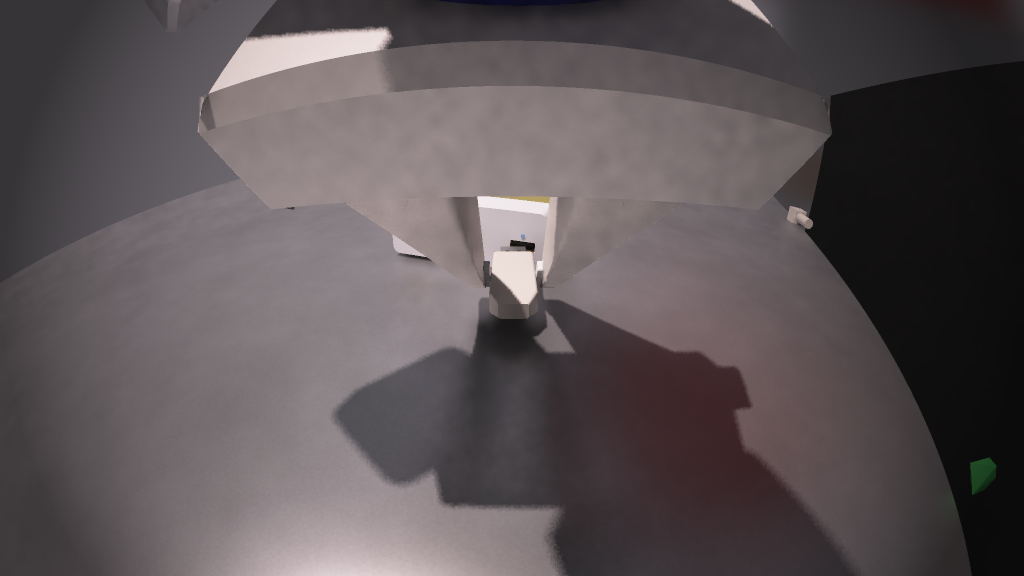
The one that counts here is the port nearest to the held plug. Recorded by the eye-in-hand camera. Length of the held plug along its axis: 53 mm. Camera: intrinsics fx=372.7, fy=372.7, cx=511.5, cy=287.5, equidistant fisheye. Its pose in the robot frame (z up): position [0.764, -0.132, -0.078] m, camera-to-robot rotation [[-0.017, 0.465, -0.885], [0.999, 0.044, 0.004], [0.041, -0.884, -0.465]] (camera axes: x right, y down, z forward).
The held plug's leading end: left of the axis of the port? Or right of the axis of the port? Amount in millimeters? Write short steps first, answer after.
Tip at (513, 250), port at (522, 246)
Gap along the axis ≈ 1.9 mm
Pushed straight in, it lands at (514, 249)
Its miss has a component of 8.1 px left
Scale that way ≈ 2.0 px/mm
Offset = 8.1 / 2.0 = 4.0 mm
Final answer: Left, 4.0 mm

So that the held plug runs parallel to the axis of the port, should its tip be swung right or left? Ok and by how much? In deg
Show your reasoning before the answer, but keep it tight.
Tip at (513, 250)
50 mm back along its center line: (513, 306)
If it were straight, that would be at (474, 298)
The difference has a component of 37.5 px right
At about 2.62 px/mm, that's 37.5 / 2.62 = 14.3 mm
Its rear end leans asin(14.3 / 50) = 17° that way, so its tip points left
Final answer: Right, 17 deg

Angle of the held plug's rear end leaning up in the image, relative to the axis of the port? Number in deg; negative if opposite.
-3

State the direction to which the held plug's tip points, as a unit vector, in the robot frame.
[-1.00, -0.02, 0.03]

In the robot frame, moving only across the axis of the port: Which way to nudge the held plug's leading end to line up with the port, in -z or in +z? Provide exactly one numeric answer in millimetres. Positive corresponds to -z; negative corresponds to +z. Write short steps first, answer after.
Move right ≈ 4.1 mm, along [0.27, 0.96, 0.04]
Move down in the image ≈ -2.1 mm, along [0.01, 0.04, -1.00]
z: 4.1 × 0.04 + -2.1 × -1.0 = 2.3 mm
Final answer: -2.3

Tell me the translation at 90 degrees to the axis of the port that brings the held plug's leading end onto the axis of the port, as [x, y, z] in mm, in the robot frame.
[1.1, 3.8, 2.3]

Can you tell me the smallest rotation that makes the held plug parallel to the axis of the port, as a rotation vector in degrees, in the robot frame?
[-1, -2, -17]

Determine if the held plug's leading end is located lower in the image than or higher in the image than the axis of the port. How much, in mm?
Lower, 2.1 mm

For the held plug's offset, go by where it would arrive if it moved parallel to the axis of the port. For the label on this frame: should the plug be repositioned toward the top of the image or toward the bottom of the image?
Top

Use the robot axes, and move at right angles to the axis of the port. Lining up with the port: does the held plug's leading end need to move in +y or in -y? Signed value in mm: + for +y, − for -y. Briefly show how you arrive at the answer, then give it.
Move right ≈ 4.1 mm, along [0.27, 0.96, 0.04]
Move down in the image ≈ -2.1 mm, along [0.01, 0.04, -1.00]
y: 4.1 × 0.96 + -2.1 × 0.04 = 3.9 mm
Final answer: 3.9

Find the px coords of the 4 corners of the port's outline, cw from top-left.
(510, 239), (535, 243), (534, 252), (510, 248)

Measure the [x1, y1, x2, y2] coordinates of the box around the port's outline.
[510, 239, 535, 252]

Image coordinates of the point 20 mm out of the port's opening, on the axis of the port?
(510, 261)

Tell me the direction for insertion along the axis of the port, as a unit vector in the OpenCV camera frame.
[0.29, -0.44, 0.85]

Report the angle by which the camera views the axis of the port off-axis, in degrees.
25 deg

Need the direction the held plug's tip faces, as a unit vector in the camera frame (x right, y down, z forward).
[0.00, -0.49, 0.87]

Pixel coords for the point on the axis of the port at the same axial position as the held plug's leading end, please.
(521, 247)
